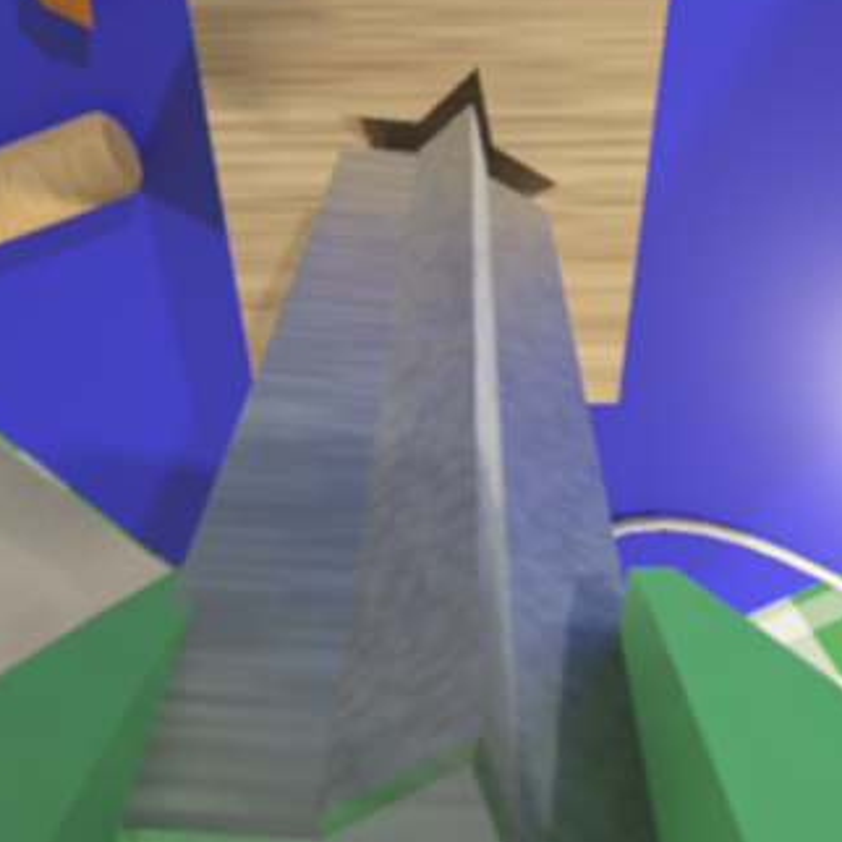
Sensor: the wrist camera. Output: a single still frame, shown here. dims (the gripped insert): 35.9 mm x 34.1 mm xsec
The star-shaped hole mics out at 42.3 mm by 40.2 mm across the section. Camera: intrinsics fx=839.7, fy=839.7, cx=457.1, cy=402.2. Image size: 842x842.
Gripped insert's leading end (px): (437, 209)
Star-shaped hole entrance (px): (440, 184)
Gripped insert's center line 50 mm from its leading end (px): (425, 366)
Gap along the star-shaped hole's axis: 1.6 cm
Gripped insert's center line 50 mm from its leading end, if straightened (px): (425, 366)
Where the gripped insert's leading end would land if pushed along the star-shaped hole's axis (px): (439, 176)
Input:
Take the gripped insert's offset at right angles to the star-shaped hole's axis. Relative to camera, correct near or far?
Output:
Far
